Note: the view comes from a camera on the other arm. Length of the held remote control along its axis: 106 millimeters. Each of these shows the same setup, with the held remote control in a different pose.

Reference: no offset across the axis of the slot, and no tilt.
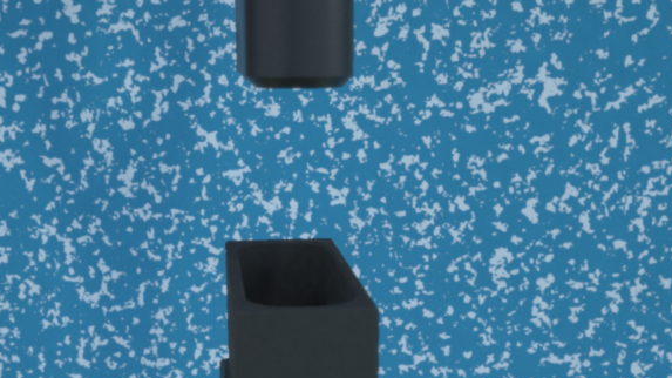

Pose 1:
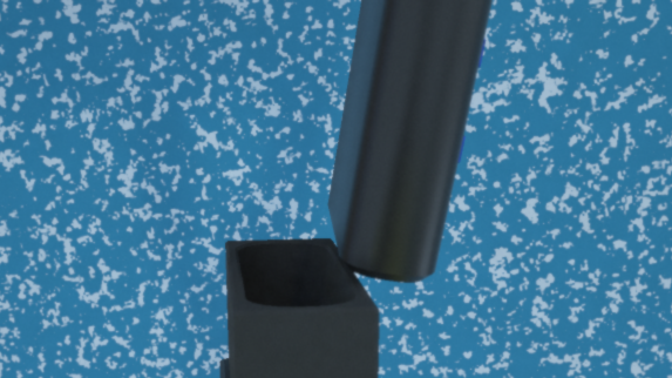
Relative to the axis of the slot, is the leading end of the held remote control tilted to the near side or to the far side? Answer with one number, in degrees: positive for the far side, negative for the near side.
4.1
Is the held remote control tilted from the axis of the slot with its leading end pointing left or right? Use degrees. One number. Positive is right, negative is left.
-9.1
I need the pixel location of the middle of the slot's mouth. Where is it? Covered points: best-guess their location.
[290, 268]
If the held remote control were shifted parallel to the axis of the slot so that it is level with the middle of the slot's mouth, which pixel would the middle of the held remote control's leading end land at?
[374, 256]

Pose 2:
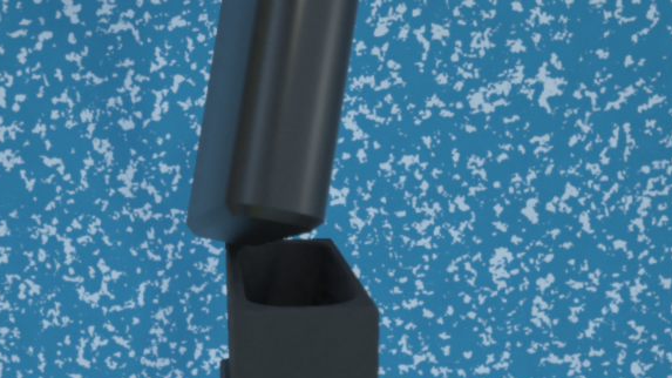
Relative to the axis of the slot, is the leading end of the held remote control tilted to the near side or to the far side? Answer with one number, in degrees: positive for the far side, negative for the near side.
-17.7
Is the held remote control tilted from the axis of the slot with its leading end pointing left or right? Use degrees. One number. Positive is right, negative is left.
-9.9
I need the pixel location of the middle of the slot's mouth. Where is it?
[290, 268]
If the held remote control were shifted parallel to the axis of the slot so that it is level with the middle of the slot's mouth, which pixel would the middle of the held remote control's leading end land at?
[247, 270]

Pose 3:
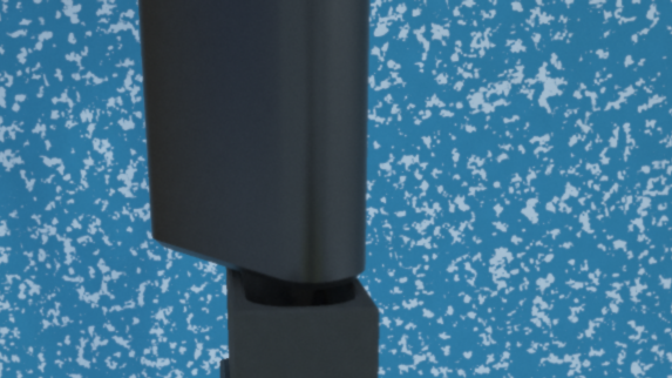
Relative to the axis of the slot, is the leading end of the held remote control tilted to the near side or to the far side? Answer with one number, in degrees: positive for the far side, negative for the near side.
2.3
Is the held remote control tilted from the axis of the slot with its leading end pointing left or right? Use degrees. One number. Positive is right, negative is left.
0.1
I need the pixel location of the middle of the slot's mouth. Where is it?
[290, 268]
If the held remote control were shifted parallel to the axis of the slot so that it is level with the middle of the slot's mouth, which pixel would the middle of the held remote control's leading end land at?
[251, 267]

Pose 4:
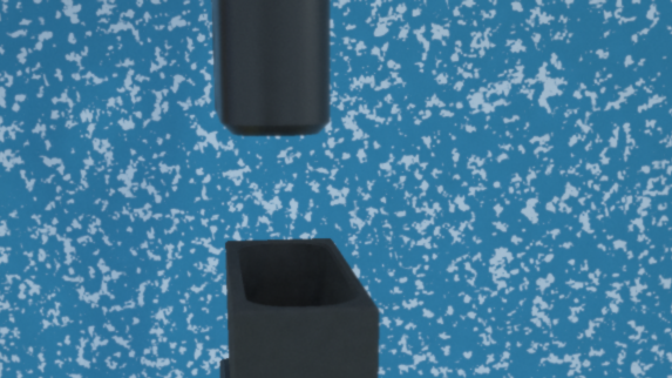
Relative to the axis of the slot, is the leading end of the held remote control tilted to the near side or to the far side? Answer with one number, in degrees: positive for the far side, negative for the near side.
0.0
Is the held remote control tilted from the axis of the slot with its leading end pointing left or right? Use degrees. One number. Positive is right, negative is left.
0.0
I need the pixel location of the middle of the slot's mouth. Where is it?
[290, 268]
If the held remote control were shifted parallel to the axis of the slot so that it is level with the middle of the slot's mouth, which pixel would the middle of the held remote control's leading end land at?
[268, 271]

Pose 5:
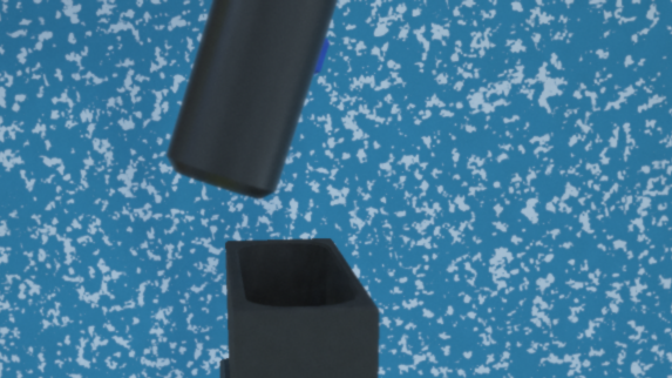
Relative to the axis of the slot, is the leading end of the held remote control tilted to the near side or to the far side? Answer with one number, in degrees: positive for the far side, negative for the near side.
-4.7
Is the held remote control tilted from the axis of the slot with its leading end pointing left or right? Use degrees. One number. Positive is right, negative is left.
-19.0
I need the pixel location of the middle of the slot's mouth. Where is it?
[290, 268]
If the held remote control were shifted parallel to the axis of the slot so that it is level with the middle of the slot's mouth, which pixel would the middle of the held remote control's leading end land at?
[221, 284]

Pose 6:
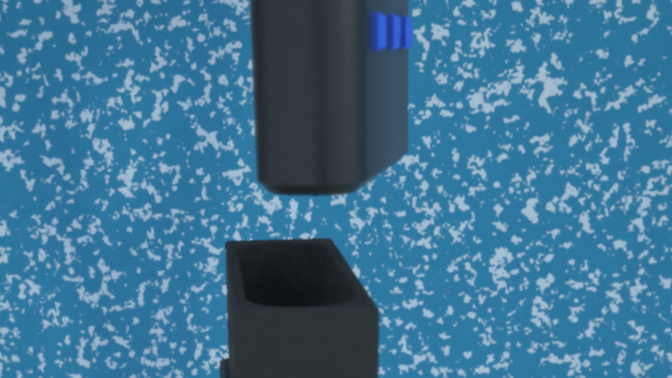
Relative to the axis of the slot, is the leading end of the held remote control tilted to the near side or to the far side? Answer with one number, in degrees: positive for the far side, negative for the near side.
0.0
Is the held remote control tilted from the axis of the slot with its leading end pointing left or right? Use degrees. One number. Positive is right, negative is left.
1.1
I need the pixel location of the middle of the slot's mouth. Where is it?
[290, 268]
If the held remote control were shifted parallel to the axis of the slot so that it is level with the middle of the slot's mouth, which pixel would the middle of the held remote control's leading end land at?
[339, 282]

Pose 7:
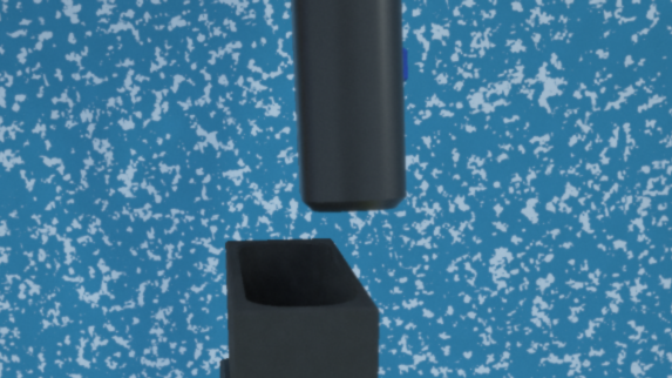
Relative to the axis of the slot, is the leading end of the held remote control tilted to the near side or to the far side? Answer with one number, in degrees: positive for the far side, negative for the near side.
-5.6
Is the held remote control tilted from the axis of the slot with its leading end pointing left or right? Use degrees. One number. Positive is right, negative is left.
2.4
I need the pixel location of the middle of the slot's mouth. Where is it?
[290, 268]
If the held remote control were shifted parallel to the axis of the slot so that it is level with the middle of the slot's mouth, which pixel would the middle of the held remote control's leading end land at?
[347, 267]
